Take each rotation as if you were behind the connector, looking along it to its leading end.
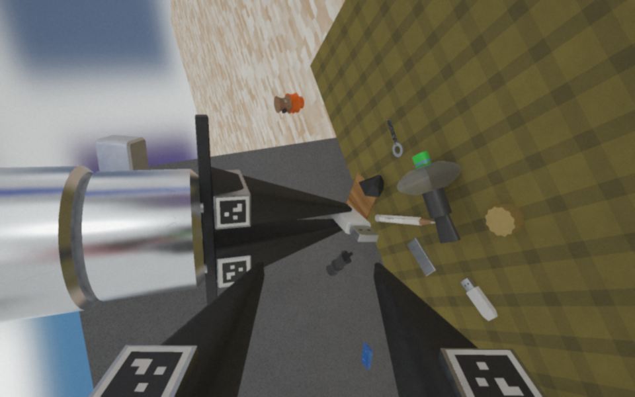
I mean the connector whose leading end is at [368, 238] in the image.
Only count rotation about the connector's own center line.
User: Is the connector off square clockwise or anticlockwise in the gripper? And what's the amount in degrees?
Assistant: anticlockwise, 7°
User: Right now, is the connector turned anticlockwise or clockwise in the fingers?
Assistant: anticlockwise
